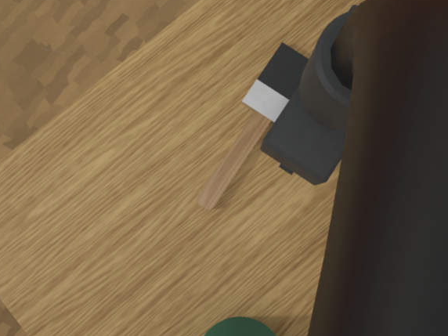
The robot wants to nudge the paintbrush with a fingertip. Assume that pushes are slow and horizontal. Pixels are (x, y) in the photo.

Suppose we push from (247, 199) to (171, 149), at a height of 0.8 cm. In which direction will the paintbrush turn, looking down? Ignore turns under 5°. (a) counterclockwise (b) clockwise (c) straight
b
